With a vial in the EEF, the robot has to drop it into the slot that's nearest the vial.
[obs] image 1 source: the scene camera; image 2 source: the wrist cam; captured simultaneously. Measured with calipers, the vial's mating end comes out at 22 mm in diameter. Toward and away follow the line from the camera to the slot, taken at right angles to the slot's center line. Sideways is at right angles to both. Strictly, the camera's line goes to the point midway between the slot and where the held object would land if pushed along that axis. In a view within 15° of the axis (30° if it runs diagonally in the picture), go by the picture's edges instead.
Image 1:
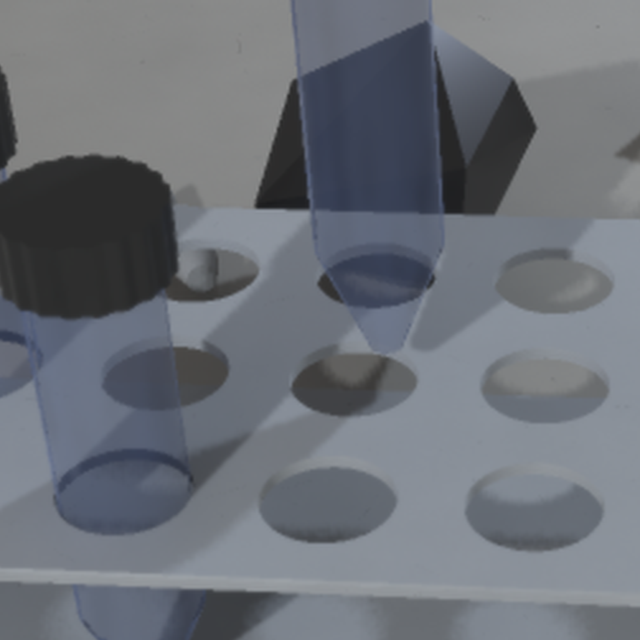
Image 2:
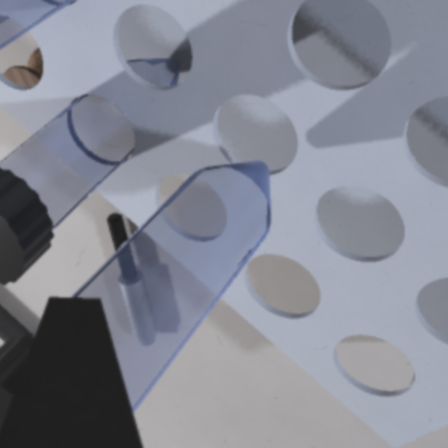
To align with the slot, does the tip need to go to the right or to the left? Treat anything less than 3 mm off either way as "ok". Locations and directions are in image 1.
left
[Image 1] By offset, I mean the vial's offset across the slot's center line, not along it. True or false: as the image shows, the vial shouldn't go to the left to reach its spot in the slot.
False
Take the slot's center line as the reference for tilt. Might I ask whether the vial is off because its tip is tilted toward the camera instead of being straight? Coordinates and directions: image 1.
Yes
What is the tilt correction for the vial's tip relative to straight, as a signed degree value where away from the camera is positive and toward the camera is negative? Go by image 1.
+4°
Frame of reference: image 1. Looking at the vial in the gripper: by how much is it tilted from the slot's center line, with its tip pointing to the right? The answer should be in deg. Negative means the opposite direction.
1
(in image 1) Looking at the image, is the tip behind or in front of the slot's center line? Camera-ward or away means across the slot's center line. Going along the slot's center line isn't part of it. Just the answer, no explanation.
in front
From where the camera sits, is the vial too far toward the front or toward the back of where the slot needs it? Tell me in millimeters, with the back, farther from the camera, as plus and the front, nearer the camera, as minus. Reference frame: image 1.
-1.8 mm
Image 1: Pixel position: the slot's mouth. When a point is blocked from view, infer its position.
[353, 378]
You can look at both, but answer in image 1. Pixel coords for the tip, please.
[387, 346]
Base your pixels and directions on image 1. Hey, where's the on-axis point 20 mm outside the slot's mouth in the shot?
[347, 282]
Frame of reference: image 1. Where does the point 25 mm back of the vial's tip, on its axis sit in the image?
[377, 215]
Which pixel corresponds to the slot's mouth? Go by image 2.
[254, 136]
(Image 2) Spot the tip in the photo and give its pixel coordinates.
[259, 170]
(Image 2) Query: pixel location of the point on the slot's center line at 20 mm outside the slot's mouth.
[219, 177]
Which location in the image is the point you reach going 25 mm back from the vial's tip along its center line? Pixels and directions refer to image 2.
[215, 221]
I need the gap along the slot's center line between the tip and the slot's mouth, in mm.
7.7
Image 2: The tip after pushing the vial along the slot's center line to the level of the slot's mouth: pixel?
[271, 154]
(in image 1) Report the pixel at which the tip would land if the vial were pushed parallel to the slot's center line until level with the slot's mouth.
[388, 382]
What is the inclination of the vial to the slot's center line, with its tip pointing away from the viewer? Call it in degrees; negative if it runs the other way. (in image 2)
4
